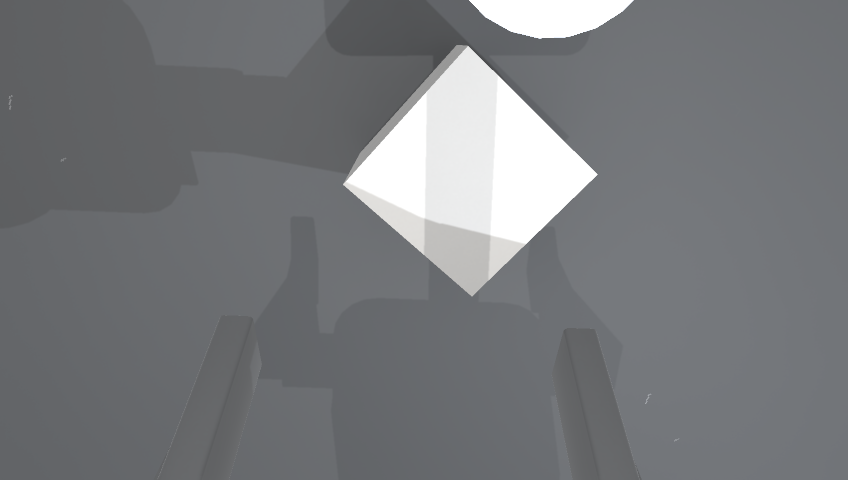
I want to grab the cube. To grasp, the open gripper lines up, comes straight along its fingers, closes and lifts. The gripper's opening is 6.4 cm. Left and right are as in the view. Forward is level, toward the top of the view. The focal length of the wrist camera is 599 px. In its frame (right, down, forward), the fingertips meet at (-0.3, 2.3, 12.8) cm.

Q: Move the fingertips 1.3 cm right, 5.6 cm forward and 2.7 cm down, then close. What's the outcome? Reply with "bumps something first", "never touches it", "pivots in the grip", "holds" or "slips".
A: slips

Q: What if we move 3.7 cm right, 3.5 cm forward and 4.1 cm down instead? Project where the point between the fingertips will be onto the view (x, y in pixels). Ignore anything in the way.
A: (553, 149)

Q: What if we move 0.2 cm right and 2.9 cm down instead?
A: (418, 293)

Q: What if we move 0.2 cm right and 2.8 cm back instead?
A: (419, 454)

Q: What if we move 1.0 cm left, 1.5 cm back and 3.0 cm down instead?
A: (373, 340)
